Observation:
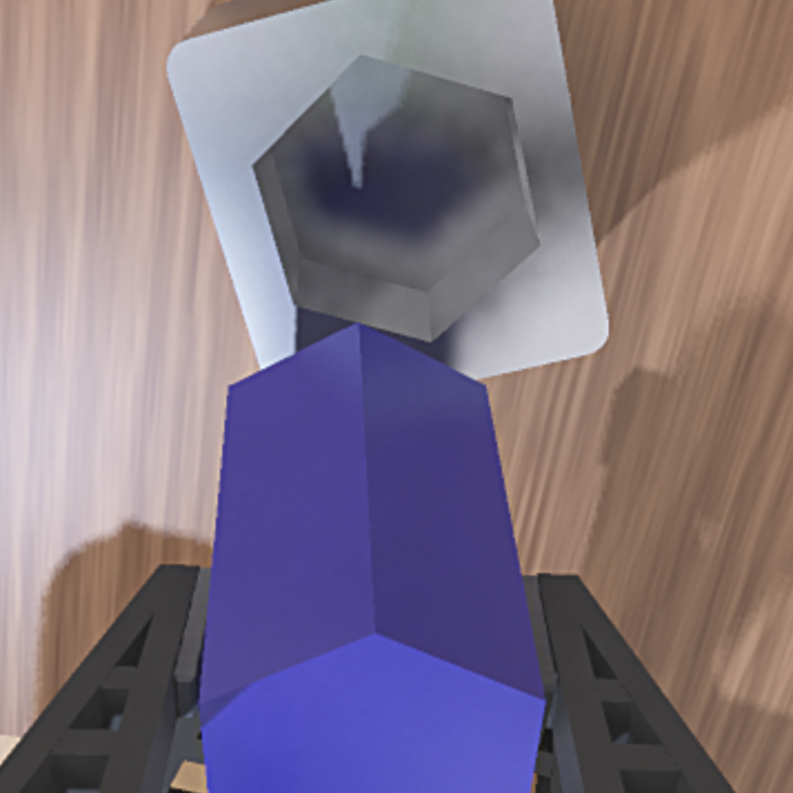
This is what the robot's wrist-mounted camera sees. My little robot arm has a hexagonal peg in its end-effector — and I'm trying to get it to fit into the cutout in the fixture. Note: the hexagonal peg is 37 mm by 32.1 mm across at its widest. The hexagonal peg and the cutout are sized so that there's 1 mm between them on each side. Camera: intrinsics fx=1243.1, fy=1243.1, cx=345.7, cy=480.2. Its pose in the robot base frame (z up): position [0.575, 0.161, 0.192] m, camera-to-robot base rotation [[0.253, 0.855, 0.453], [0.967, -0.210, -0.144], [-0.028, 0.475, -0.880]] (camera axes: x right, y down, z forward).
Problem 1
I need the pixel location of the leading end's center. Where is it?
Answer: [356, 444]
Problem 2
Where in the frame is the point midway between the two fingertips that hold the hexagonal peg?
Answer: [367, 589]
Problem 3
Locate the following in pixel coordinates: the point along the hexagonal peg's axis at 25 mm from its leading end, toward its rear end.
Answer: [362, 579]
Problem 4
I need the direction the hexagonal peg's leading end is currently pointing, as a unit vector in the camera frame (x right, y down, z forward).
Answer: [-0.02, -0.64, 0.77]
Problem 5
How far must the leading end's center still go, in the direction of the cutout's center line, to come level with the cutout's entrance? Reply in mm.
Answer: 17 mm
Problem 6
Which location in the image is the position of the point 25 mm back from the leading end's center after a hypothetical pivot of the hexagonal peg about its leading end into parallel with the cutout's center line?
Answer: [351, 545]
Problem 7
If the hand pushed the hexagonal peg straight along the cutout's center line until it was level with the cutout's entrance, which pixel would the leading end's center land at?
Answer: [358, 390]
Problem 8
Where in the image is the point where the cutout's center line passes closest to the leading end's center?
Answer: [399, 246]
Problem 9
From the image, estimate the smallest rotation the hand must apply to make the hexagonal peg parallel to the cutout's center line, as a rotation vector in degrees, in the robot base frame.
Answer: [0, -11, 0]
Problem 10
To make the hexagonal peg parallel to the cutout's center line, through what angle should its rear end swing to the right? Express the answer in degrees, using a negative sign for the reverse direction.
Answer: -2.8
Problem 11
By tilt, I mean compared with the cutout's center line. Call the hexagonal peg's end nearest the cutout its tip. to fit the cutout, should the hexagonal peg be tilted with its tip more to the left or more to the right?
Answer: right
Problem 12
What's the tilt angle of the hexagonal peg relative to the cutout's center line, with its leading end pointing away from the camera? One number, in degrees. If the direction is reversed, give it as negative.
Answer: -11.1
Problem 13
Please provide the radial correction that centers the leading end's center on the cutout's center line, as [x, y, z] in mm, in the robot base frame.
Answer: [-24.2, 11.5, 0.0]
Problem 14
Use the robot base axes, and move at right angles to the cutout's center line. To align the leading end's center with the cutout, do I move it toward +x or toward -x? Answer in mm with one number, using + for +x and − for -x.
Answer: -24
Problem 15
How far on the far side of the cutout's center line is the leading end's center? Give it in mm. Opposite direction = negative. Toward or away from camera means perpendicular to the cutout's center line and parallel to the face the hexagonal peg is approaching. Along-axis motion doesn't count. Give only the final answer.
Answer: +26
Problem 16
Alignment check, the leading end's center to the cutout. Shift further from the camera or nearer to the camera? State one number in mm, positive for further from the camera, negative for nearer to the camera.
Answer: -26
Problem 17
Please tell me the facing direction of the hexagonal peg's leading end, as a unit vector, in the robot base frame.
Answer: [-0.20, 0.00, -0.98]
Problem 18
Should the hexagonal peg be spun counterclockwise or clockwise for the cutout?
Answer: Counterclockwise
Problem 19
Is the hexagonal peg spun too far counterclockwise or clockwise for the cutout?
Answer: Clockwise
